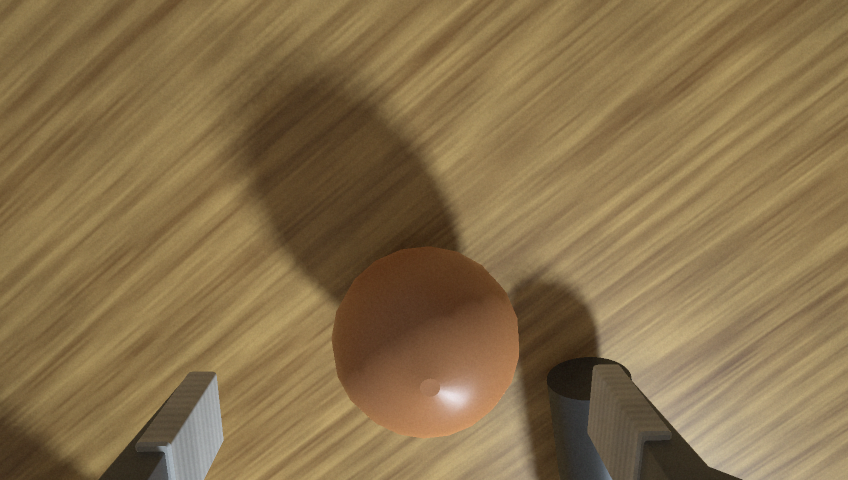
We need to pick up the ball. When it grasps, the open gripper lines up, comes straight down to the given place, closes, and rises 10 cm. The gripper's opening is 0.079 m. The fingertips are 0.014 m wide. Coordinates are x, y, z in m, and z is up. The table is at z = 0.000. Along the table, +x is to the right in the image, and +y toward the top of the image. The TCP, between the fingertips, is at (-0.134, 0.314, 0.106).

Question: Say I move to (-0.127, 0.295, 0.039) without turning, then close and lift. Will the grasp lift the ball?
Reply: Yes.

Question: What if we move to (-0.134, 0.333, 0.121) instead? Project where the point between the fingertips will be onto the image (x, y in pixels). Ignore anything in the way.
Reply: (407, 356)

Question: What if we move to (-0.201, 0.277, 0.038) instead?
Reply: (212, 395)

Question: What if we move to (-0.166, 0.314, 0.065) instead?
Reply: (292, 326)

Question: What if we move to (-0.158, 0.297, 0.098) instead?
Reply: (306, 447)
